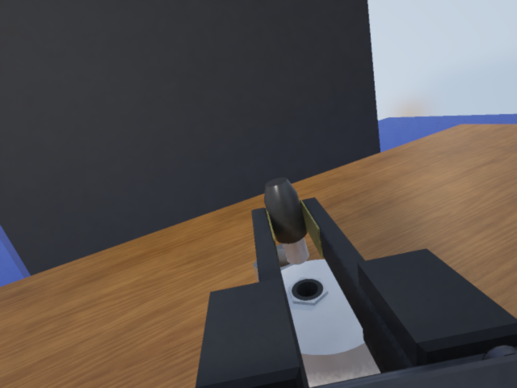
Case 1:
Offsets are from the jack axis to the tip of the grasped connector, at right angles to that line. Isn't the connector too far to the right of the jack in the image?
No
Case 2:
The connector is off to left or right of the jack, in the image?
Left
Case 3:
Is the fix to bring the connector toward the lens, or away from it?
Away from the lens, 3.7 mm.
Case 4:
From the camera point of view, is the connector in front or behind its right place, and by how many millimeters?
In front, 3.7 mm
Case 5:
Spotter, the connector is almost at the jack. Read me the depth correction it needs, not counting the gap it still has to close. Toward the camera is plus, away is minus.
-3.7 mm
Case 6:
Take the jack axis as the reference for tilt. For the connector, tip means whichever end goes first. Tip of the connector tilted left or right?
Right
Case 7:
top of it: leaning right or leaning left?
left
